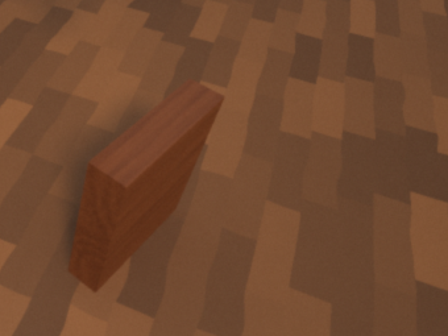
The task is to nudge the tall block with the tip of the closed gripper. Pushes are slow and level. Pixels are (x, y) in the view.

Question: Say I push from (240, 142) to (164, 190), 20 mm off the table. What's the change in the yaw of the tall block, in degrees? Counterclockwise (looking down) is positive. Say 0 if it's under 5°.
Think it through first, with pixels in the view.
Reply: In the view, it goes mostly left.
The center of mass is at (140, 190). Projected to the push's height, it's at (134, 209).
The push's line passes through the center of mass.
Pushing left, through the center of mass, slides it with almost no turn.
Answer: 0
